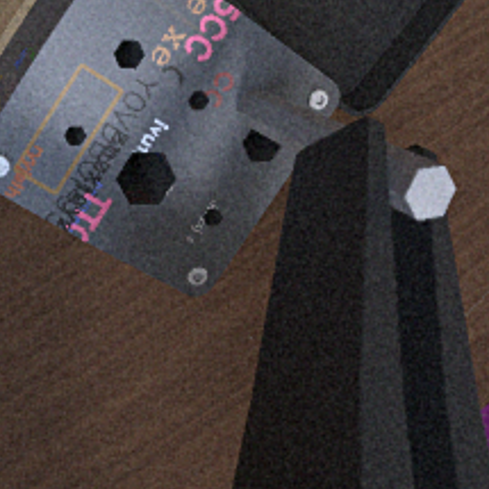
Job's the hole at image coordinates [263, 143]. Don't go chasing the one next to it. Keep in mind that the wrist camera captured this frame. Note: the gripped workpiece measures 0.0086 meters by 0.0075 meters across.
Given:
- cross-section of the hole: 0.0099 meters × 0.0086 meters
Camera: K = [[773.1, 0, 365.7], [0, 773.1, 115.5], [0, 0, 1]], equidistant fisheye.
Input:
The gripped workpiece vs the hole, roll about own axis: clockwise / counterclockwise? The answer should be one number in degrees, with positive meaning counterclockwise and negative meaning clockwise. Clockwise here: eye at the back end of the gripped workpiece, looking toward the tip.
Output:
7

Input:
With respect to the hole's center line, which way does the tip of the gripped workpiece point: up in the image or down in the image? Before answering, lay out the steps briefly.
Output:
Tip at (254, 107)
50 mm back along its center line: (359, 158)
If it were straight, that would be at (351, 181)
The difference has a component of 20.9 px up in the image
At about 5.67 px/mm, that's 20.9 / 5.67 = 3.7 mm
Its back end leans asin(3.7 / 50) = 4° that way, so its tip points down in the image
Answer: Down

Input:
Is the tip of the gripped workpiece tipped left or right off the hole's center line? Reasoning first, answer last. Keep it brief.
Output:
Tip at (254, 107)
50 mm back along its center line: (359, 158)
If it were straight, that would be at (351, 181)
The difference has a component of 8.3 px right
At about 5.52 px/mm, that's 8.3 / 5.52 = 1.5 mm
Its back end leans asin(1.5 / 50) = 2° that way, so its tip points left
Answer: Left

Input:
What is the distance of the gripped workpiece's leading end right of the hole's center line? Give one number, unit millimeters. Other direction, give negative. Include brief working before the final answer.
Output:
Tip at (254, 107), hole at (263, 143)
Gap along the axis ≈ 0.5 mm
Pushed straight in, it lands at (253, 107)
Its miss has a component of 8.5 px left
Scale that way ≈ 4.23 px/mm
Offset = 8.5 / 4.23 = 2.0 mm
Answer: -2.0

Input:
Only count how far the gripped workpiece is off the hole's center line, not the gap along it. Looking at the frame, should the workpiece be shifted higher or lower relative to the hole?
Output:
Lower

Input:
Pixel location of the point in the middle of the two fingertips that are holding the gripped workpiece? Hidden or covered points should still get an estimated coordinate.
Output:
(366, 148)

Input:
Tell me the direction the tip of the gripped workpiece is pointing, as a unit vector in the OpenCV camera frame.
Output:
[-0.48, -0.18, 0.86]

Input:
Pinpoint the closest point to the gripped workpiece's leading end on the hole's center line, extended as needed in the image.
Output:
(264, 144)
